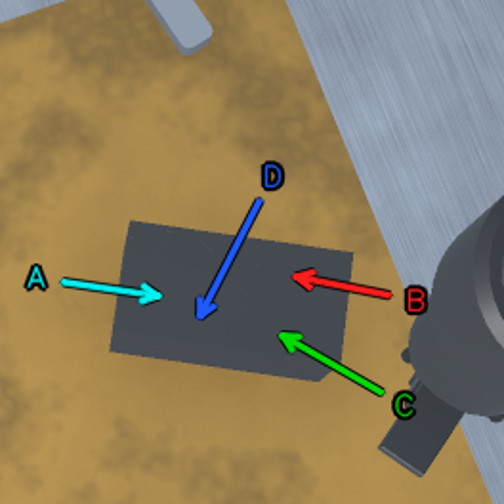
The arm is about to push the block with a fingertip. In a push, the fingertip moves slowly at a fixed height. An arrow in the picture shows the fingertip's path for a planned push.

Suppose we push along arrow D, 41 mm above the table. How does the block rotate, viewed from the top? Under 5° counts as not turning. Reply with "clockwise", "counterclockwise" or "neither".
counterclockwise
